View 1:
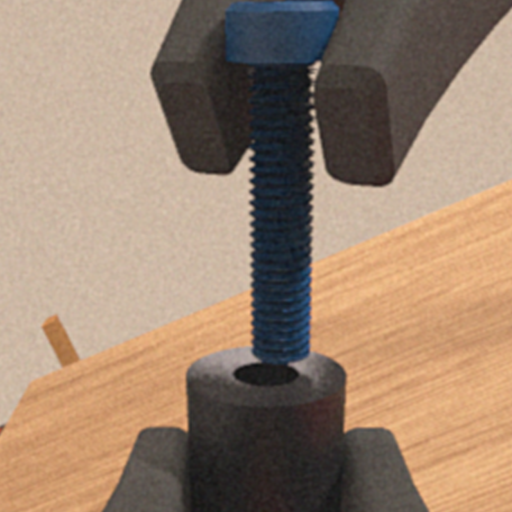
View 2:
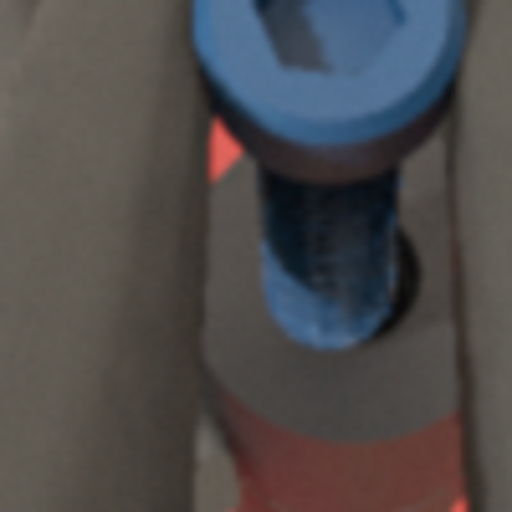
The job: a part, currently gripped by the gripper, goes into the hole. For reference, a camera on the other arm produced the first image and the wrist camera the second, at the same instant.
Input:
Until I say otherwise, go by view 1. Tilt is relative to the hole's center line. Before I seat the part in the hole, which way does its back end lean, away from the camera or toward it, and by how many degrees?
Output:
Toward the camera, by 2 degrees.
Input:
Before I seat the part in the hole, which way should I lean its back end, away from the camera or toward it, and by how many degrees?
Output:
Away from the camera, by 2 degrees.
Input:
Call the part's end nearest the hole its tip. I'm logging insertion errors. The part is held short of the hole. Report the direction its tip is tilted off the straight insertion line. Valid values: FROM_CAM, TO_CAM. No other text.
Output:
FROM_CAM
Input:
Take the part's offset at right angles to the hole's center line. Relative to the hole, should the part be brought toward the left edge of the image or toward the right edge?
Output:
It should be brought toward the left edge.
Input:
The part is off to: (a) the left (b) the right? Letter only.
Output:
b
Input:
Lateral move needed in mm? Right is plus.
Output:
-1 mm
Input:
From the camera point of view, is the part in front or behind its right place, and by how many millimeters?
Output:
Behind, 1 mm
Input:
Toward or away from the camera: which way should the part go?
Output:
Toward the camera
